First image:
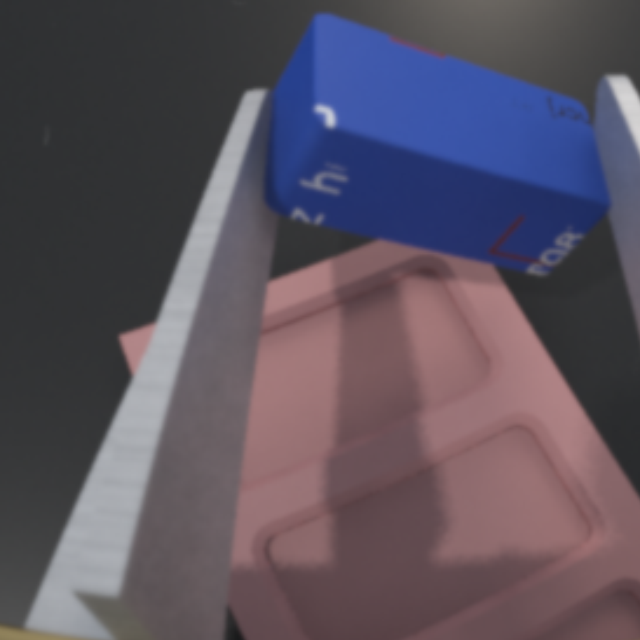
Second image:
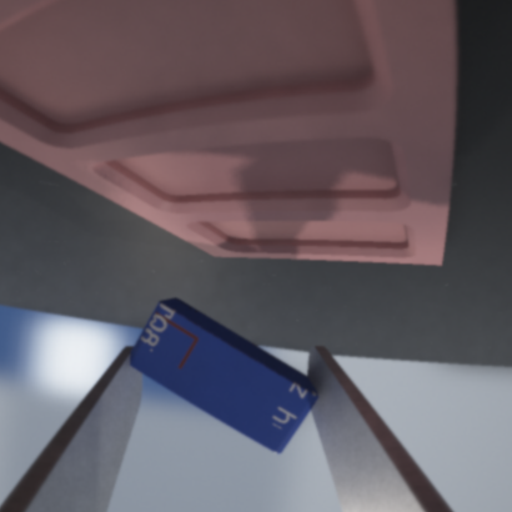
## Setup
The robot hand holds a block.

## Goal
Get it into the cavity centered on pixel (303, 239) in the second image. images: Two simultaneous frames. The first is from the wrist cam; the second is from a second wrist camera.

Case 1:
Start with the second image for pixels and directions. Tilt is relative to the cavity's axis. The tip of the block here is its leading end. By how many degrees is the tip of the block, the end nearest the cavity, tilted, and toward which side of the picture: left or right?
24° to the right
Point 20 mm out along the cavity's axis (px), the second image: x=295, y=315
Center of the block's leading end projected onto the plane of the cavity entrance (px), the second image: x=253, y=252
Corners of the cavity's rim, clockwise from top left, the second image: x=189, y=224, x=404, y=225, x=409, y=256, x=231, y=250

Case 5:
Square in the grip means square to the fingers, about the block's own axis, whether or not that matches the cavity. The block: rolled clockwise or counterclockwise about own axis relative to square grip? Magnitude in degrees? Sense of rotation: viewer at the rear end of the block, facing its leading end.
6° counterclockwise

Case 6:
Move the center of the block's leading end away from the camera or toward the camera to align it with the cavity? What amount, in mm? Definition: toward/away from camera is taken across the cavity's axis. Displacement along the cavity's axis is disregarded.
21 mm toward

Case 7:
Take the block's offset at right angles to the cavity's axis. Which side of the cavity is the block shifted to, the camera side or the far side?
The far side, 21 mm.
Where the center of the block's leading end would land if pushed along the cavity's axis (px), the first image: x=400, y=261

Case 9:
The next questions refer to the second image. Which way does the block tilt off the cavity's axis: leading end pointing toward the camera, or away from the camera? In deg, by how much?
10° toward

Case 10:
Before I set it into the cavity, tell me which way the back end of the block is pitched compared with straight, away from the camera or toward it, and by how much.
Away from the camera by 10°

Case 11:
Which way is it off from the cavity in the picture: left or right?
Left

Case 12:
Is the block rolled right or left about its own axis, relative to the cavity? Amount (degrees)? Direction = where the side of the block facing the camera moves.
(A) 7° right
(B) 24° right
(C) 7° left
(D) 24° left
B

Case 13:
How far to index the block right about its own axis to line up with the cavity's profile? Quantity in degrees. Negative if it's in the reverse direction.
-24
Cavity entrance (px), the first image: x=338, y=367
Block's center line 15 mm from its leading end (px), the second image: x=216, y=384
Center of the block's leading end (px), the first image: x=410, y=190
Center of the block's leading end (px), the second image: x=242, y=343

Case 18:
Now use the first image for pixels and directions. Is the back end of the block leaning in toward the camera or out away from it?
away

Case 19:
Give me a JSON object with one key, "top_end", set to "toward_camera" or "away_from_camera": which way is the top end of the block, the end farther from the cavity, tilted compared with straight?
{"top_end": "away_from_camera"}
